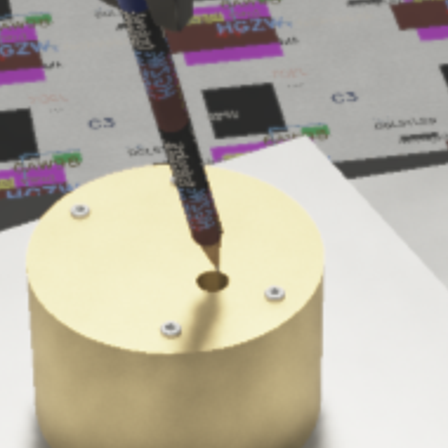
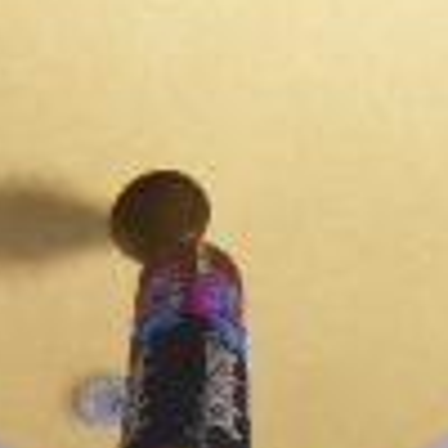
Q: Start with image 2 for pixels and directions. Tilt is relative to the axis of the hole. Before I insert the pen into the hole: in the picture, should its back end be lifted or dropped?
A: Dropped
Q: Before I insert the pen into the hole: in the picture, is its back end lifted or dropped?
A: Lifted
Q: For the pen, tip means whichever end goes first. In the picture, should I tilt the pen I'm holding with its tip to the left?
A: Yes
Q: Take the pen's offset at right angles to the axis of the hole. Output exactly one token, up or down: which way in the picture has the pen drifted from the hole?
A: down
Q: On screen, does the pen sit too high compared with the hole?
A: No
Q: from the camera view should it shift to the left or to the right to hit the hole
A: to the left
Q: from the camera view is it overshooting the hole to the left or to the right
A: to the right
